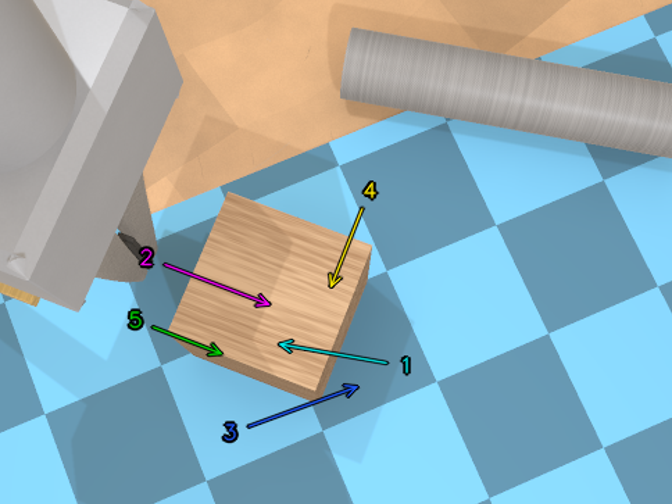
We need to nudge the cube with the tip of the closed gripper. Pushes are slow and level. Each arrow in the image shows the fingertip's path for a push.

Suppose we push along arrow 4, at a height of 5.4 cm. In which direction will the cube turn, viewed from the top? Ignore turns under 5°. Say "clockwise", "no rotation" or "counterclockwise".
clockwise

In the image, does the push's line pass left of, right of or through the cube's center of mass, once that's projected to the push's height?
Right of it

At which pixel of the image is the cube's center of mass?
(276, 304)

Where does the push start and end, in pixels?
From (362, 208) to (331, 286)
